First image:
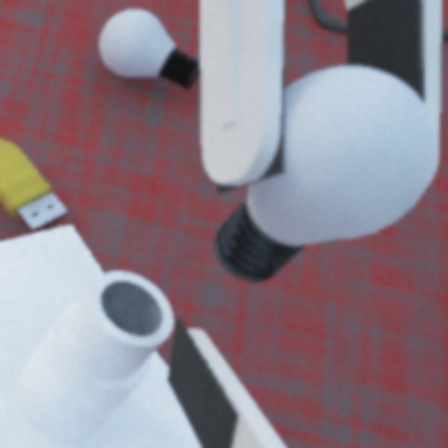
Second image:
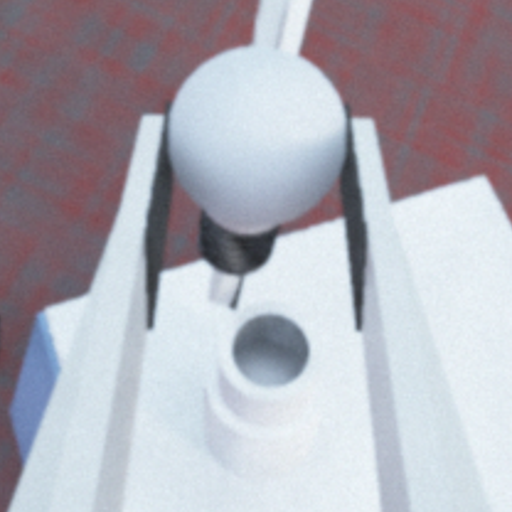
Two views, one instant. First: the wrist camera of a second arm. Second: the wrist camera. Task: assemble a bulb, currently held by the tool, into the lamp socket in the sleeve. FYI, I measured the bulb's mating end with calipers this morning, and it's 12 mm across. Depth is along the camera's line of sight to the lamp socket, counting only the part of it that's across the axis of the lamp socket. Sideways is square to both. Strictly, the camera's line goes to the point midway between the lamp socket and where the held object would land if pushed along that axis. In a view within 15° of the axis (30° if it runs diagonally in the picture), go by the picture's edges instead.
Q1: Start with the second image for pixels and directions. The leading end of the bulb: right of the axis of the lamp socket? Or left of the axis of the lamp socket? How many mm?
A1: 7.4 mm left

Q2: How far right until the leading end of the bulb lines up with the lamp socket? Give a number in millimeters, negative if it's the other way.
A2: +7.4

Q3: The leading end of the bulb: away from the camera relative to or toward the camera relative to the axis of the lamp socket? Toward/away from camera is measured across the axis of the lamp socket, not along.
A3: away

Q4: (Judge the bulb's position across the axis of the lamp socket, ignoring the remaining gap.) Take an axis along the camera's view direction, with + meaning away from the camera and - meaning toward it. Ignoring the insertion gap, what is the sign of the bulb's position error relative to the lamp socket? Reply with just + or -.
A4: +

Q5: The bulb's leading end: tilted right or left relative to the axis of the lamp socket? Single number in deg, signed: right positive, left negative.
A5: -4

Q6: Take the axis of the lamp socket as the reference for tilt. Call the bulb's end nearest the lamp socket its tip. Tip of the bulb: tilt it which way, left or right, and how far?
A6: 4° to the right
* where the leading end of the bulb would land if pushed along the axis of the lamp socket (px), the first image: (171, 335)
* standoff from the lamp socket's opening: 25.8 mm
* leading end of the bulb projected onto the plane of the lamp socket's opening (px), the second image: (229, 315)
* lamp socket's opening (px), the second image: (270, 349)

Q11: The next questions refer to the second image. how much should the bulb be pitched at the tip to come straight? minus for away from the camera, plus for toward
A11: -6°
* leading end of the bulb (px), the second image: (235, 244)
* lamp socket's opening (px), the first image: (131, 308)
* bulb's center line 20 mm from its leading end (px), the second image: (251, 164)
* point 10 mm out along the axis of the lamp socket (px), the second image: (274, 325)
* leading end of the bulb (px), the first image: (245, 253)
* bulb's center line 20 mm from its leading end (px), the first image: (313, 181)

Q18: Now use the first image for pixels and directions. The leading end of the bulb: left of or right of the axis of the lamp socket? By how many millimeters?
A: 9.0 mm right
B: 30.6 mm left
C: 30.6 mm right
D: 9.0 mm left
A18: A

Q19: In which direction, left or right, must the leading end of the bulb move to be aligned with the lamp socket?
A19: left
